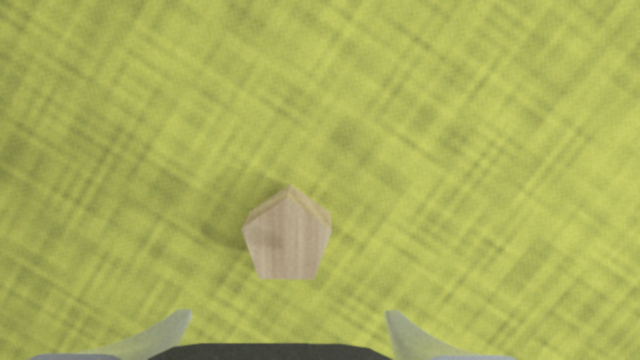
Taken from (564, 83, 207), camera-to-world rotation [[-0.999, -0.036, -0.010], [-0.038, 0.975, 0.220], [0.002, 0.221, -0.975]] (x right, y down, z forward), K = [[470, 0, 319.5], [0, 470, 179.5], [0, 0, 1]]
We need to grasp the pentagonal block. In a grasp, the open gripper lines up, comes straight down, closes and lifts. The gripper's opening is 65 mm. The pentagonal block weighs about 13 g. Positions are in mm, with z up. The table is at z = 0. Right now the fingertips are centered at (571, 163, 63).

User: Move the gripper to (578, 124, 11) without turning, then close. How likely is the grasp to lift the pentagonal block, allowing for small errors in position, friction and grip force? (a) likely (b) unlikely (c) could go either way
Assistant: b
